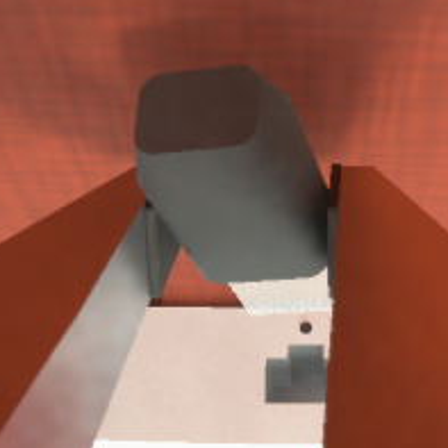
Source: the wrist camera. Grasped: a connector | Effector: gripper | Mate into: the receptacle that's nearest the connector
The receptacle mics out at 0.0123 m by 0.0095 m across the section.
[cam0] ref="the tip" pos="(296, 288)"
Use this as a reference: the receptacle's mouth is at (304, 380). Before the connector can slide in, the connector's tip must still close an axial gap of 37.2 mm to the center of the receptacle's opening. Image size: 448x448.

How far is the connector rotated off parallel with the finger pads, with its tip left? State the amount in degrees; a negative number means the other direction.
-10

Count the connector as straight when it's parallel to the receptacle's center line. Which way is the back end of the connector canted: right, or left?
It's canted left.

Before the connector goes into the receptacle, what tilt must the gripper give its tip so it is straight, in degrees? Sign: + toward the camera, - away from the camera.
-4°

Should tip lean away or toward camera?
away

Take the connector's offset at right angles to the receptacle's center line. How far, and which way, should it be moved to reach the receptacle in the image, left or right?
0.7 mm left

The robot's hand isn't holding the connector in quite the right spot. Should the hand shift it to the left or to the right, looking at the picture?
It should shift it to the left.

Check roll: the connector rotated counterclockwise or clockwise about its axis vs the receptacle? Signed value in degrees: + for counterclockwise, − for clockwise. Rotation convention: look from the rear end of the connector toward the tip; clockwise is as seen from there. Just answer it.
0

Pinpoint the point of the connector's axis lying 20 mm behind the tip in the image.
(255, 216)

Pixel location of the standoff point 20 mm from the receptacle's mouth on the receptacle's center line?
(298, 337)

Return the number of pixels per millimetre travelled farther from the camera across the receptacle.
6.2

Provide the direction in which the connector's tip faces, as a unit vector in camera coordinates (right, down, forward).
[0.18, 0.49, 0.86]

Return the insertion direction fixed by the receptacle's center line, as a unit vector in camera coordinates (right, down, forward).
[0.00, 0.46, 0.89]

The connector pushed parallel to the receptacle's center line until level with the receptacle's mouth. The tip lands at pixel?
(309, 378)

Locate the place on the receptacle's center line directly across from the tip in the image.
(291, 291)
